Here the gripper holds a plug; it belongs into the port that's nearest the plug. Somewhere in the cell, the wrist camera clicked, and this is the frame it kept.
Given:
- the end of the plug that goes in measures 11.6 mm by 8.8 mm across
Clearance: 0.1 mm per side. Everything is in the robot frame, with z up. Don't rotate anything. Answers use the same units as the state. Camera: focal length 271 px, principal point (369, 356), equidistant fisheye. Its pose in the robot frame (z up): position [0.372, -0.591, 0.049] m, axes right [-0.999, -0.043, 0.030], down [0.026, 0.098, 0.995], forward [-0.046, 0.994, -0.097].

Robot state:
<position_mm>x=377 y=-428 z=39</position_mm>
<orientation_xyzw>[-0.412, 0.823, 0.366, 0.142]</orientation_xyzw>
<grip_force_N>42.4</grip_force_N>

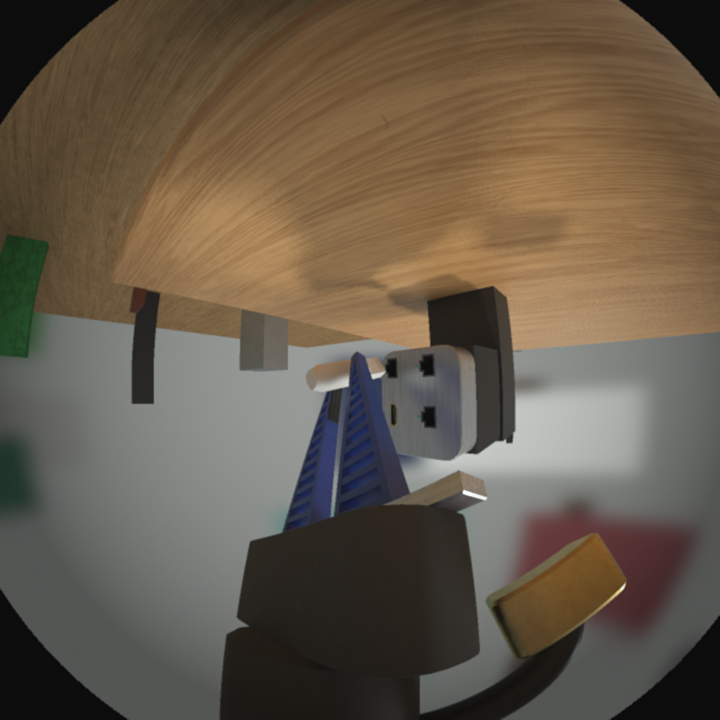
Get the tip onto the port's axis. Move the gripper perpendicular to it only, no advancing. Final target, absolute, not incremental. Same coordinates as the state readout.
x=377 y=-428 z=40

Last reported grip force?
42.4 N
